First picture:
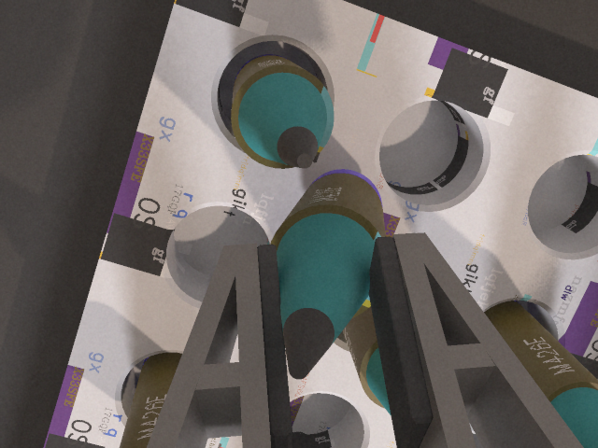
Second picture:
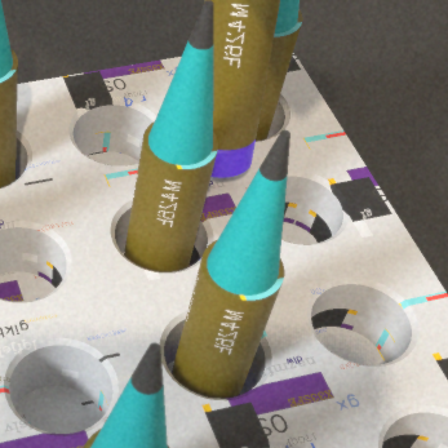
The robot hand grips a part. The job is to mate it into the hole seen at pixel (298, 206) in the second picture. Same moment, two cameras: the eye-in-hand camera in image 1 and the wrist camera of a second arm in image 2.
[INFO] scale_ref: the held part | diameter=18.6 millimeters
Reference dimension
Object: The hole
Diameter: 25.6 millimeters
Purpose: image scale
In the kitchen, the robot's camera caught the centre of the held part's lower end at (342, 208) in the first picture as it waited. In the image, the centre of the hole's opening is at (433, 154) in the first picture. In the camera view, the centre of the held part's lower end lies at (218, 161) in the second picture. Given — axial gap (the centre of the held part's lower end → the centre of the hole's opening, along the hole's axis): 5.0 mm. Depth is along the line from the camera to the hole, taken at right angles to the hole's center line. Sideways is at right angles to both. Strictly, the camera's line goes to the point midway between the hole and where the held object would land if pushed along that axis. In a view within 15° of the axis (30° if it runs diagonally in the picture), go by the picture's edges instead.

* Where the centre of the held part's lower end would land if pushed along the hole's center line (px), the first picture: (339, 202)

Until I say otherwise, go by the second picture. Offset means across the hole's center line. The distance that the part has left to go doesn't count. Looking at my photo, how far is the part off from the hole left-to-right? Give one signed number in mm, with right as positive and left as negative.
-24.8 mm
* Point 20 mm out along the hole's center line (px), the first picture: (459, 171)

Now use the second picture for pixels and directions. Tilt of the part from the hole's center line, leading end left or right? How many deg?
5° right

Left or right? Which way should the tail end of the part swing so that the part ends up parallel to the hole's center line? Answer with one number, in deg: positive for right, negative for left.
+5
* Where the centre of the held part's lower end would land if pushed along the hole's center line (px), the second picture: (214, 173)

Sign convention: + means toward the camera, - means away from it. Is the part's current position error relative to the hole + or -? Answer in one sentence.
The error is -.
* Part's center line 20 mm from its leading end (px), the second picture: (227, 99)

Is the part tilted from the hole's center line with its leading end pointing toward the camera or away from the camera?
Toward

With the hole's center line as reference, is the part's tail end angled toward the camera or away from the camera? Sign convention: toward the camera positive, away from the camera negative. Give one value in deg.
-11
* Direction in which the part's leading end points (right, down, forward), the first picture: [0.11, -0.18, 0.98]
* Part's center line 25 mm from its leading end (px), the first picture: (337, 227)
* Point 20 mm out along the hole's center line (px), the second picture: (316, 155)
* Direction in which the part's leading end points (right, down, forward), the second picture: [0.02, 0.75, 0.67]

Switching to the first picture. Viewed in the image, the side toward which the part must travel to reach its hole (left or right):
Right

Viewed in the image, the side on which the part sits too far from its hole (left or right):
Left

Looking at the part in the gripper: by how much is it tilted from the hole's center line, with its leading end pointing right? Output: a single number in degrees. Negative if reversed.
+11

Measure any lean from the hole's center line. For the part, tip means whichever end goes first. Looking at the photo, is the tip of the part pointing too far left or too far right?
It's pointing too far right.
